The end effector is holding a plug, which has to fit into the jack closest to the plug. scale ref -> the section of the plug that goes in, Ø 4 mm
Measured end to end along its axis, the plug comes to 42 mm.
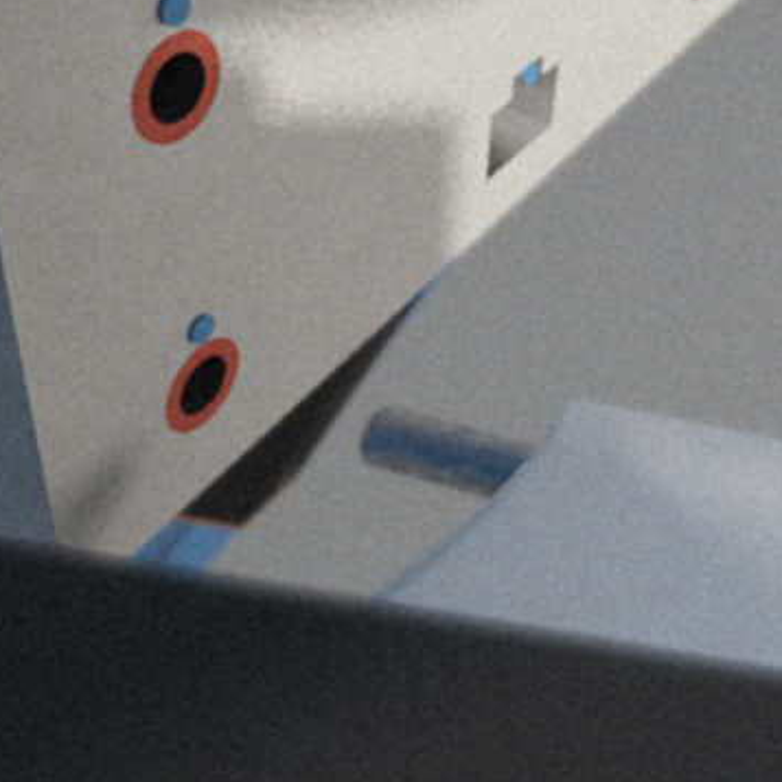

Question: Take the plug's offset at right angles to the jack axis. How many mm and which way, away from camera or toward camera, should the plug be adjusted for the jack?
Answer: 1.6 mm away from the camera.
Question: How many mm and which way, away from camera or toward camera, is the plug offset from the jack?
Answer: 1.6 mm toward the camera.
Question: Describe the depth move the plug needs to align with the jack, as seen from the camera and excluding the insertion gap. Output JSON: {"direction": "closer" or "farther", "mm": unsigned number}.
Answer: {"direction": "farther", "mm": 1.6}
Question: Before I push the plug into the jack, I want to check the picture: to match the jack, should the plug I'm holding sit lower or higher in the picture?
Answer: lower
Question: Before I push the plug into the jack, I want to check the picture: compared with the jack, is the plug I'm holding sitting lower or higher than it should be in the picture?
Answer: higher
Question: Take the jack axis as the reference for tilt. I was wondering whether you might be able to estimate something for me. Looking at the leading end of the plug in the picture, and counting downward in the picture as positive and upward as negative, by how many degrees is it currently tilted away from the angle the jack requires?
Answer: +5°
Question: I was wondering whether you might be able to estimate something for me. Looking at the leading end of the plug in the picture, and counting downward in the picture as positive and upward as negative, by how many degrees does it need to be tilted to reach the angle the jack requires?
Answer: -5°
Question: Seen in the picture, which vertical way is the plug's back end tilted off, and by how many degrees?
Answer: Up, 5°
